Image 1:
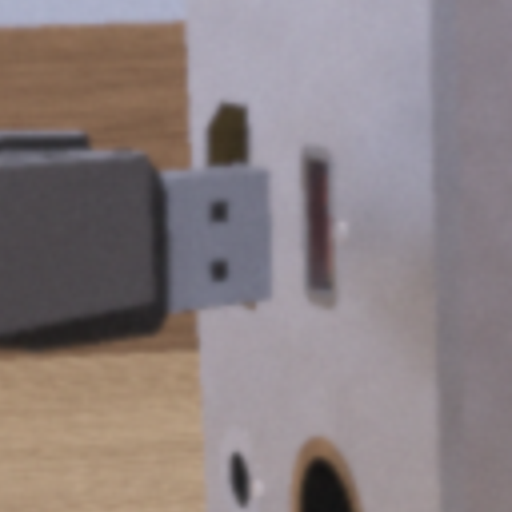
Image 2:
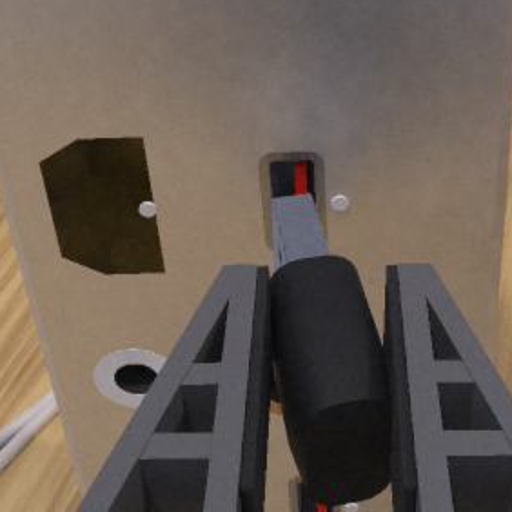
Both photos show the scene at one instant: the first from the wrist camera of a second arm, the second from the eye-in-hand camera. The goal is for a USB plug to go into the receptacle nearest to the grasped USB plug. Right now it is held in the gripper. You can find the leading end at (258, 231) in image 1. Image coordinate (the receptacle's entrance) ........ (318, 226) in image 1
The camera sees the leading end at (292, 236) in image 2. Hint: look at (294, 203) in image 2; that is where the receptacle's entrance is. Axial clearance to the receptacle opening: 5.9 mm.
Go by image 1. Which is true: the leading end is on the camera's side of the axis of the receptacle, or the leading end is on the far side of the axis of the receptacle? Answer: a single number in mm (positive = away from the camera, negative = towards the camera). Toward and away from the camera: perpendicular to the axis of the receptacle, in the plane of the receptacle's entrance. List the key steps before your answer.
Image 1: leading end at (258, 231), receptacle at (318, 226)
Image 2: leading end at (292, 236), receptacle at (294, 203)
Let g be the gap along the axis, d the offset away from image 1's camera, and s the offset downward in image 1
s ≈ 0.0 mm
In image 1 it looks 5.4 mm out along the axis: 0.92 g + 0.39 d = 5.4
In image 2 it looks -0.1 mm across the axis (right is positive): -0.97 d + 0.22 s = -0.1
Solving: g = 5.8 mm, d = 0.1 mm
Answer: 0.1
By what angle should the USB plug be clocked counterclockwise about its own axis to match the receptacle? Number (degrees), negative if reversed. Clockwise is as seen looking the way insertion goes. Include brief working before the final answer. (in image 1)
Across its leading end, its midline runs from (257, 166) to (259, 296)
Matched to the receptacle, that would run from (256, 166) to (261, 296)
So it's rolled about 2° clockwise
Answer: 2
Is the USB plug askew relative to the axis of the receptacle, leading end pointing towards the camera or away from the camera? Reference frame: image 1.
away
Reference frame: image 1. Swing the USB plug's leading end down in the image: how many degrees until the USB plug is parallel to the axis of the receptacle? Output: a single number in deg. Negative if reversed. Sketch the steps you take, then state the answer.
Leading end at (258, 231)
10 mm back along its center line: (163, 242)
If it were straight, that would be at (154, 240)
The difference has a component of 2.9 px down in the image
At about 11.28 px/mm, that's 2.9 / 11.28 = 0.3 mm
Its rear end leans asin(0.3 / 10) = 2° that way, so its leading end points up in the image
Answer: 2
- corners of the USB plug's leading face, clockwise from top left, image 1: (244, 163), (271, 168), (273, 300), (246, 293)
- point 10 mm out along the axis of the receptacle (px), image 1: (216, 235)
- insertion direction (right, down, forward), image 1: [0.91, -0.10, 0.41]
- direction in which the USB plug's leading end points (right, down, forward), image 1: [0.80, -0.13, 0.58]
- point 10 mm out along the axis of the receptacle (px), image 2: (291, 261)
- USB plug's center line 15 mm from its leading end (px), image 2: (318, 333)
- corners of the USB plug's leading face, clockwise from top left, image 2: (270, 197), (311, 191), (312, 273), (274, 279)
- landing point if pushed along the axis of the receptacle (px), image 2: (293, 203)
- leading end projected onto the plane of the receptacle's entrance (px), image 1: (318, 227)
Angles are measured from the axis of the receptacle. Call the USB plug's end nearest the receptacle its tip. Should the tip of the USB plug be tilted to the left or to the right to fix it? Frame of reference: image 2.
The tip should be tilted to the right.
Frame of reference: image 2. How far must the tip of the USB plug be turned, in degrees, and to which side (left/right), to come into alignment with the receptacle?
11 degrees, right
